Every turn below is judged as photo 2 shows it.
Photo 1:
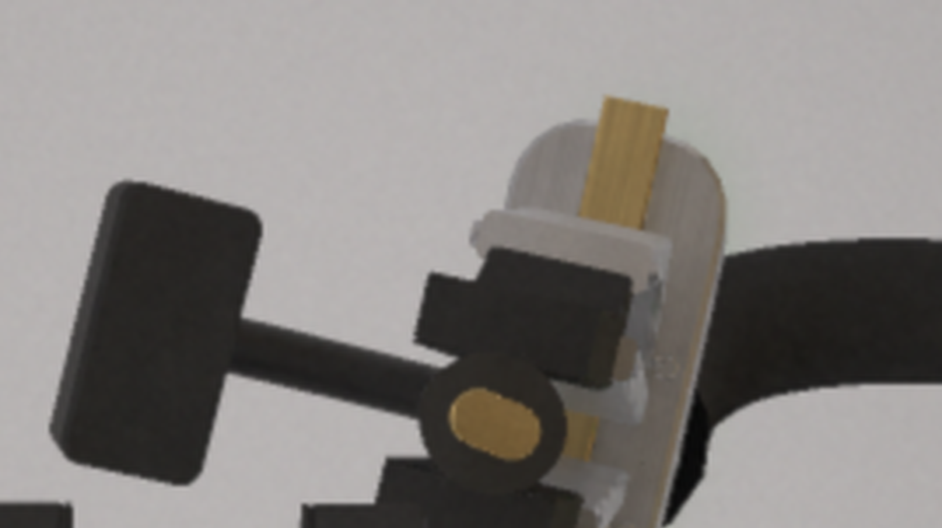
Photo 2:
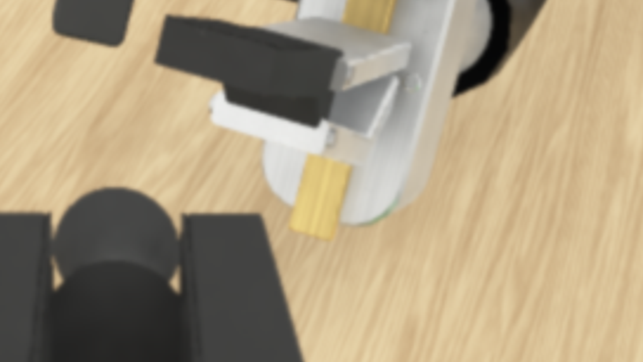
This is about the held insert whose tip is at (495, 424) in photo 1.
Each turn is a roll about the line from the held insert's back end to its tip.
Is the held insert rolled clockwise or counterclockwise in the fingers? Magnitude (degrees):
Counterclockwise, 10°
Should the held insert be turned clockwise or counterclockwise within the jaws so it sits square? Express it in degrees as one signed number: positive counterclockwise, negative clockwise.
-10
